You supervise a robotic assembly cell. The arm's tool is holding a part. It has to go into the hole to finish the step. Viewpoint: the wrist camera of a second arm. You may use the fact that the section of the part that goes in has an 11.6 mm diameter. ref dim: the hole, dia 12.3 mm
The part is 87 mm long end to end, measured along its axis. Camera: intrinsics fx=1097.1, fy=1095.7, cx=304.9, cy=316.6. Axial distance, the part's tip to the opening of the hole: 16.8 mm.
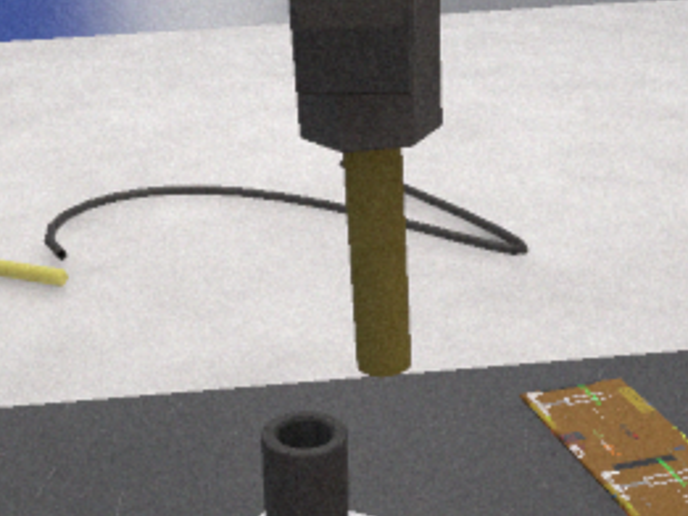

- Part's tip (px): (384, 364)
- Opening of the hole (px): (304, 432)
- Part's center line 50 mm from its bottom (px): (371, 133)
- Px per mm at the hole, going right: 4.6
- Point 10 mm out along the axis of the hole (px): (303, 391)
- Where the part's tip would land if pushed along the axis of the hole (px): (383, 432)
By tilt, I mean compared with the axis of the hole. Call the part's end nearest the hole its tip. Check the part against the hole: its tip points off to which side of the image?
Right
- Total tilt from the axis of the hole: 3.2°
